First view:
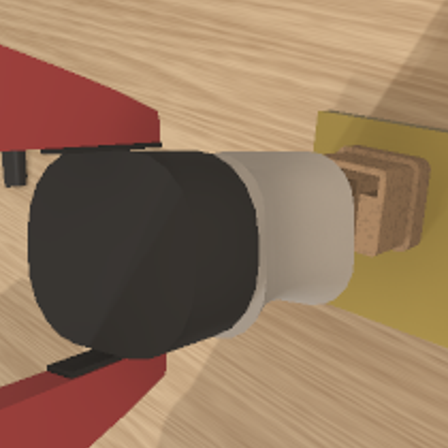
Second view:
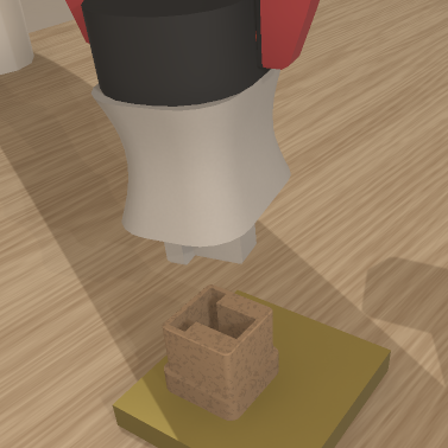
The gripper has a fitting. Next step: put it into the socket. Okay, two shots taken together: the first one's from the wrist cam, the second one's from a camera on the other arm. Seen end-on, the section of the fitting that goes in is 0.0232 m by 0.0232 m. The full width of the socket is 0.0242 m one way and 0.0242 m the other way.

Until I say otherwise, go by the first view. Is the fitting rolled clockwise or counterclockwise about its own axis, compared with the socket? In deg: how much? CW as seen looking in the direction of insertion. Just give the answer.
Counterclockwise, 10°

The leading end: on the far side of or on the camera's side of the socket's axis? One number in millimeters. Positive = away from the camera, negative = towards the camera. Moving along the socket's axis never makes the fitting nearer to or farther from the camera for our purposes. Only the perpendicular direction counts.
-2.3

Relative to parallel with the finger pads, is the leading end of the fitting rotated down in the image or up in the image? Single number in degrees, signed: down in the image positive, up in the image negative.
2

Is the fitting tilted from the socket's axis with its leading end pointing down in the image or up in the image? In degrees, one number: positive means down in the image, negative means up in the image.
2

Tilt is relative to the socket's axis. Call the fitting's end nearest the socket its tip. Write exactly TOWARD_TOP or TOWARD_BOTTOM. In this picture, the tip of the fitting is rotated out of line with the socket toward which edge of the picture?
TOWARD_BOTTOM
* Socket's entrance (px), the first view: (342, 204)
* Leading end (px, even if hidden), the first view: (304, 217)
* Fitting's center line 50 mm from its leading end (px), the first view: (189, 236)
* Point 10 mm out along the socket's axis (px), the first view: (326, 208)
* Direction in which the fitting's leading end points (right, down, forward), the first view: [0.60, 0.03, 0.80]
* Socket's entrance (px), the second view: (217, 317)
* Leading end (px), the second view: (216, 249)
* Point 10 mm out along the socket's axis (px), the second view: (215, 294)
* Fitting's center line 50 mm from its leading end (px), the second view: (197, 95)
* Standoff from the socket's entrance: 27.0 mm
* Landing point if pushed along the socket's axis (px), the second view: (222, 313)
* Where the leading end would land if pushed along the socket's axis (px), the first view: (348, 206)
